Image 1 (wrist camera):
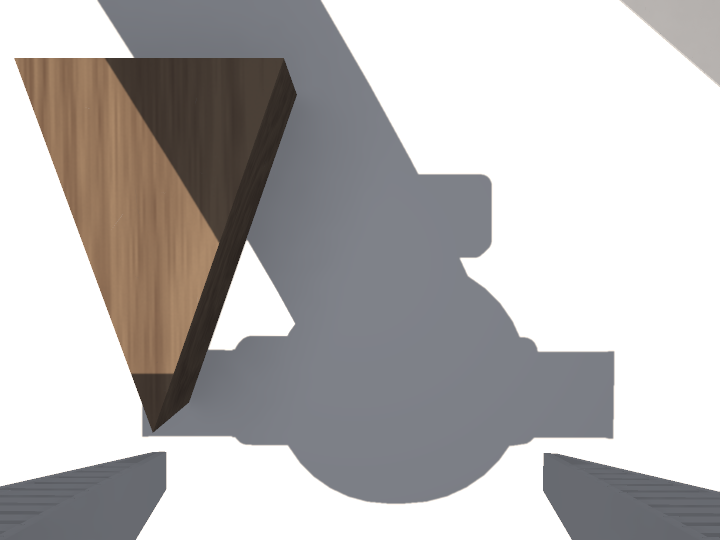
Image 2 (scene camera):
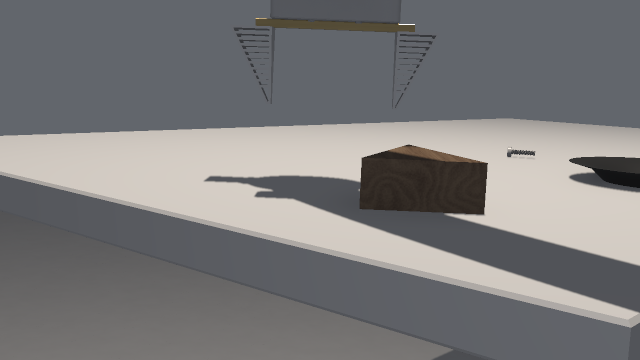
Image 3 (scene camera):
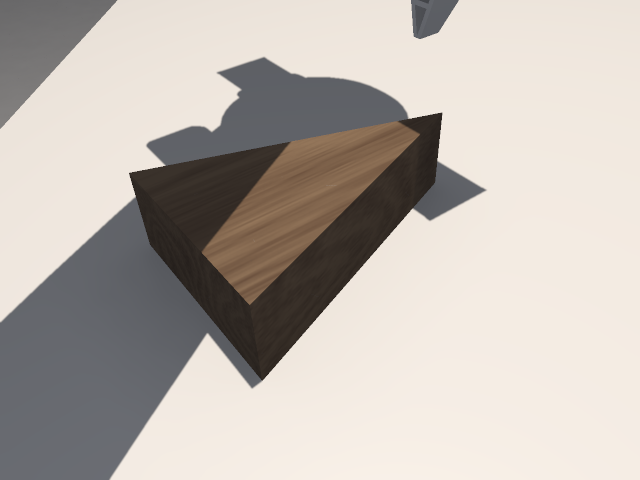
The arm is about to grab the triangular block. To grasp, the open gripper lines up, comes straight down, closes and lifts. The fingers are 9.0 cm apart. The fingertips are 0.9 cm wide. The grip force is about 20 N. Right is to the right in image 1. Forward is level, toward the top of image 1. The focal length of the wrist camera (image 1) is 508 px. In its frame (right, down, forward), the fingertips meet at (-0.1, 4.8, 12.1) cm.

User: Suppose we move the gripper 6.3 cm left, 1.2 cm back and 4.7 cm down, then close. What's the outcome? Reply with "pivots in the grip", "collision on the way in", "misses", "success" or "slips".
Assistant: misses

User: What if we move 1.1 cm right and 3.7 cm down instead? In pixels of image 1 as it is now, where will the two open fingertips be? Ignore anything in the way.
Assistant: (246, 421) and (534, 422)

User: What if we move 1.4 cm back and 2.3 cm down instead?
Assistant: (197, 486) and (512, 487)
